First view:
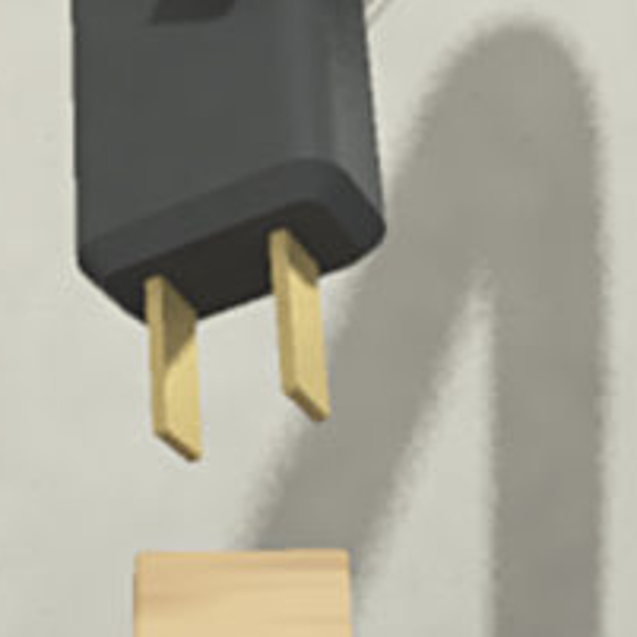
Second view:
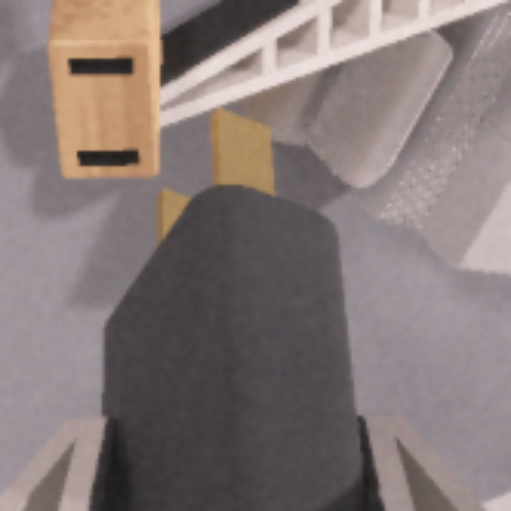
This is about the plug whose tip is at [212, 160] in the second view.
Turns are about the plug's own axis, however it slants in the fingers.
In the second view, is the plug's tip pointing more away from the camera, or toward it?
Away
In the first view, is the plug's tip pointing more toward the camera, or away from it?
Toward
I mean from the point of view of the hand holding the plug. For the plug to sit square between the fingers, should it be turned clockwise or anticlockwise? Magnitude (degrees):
28° anticlockwise
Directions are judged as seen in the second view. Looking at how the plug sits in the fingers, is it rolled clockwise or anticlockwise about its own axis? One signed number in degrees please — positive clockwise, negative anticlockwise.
28
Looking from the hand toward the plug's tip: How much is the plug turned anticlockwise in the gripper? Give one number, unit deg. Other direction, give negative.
-28
